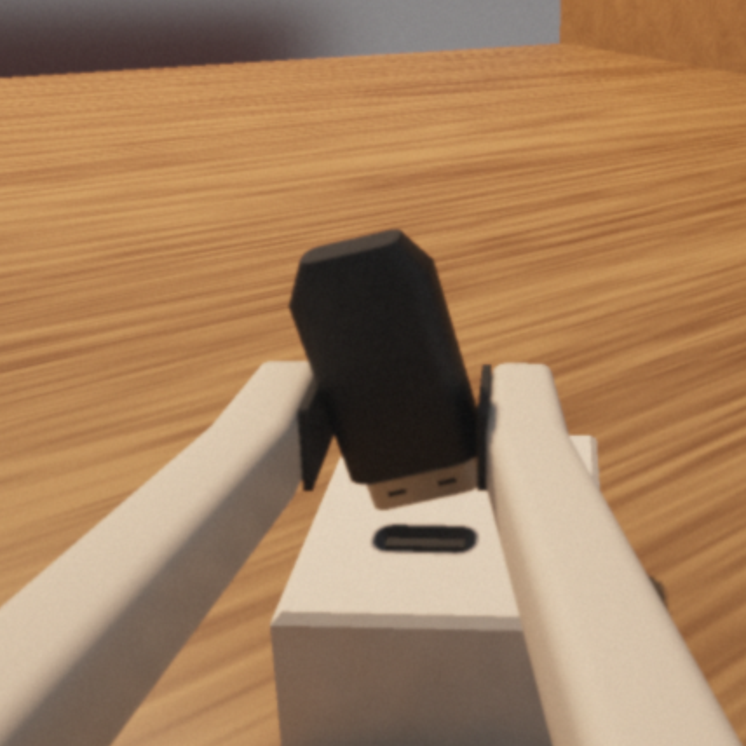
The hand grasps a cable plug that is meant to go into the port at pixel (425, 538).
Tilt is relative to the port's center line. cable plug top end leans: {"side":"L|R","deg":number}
{"side":"L","deg":14}
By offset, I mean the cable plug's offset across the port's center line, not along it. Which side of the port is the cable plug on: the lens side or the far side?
the lens side
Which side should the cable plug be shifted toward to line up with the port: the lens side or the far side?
the far side
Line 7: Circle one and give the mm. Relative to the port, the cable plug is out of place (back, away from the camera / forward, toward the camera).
Forward, toward the camera, 19 mm
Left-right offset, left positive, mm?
-1 mm
